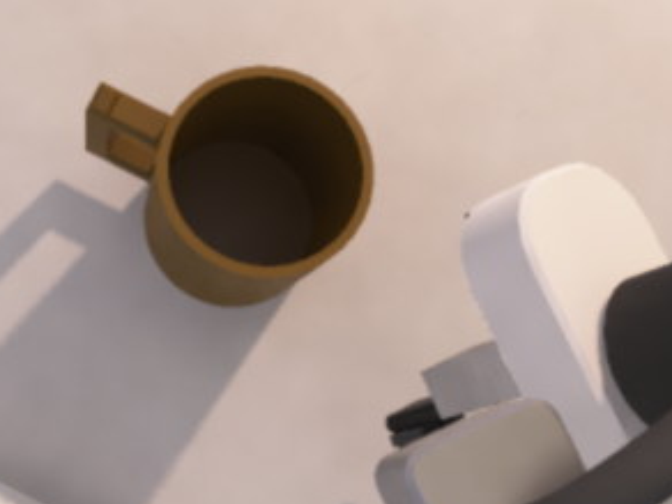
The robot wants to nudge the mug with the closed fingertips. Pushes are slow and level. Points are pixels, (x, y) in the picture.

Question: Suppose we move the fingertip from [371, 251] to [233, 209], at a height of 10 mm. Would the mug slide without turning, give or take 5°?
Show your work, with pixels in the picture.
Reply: In the picture, it goes mostly left.
The center of mass is at [228, 192]. Projected to the push's height, it's at [219, 208].
The push's line passes through the center of mass.
Pushing left, through the center of mass, slides it with almost no turn.
Answer: Yes
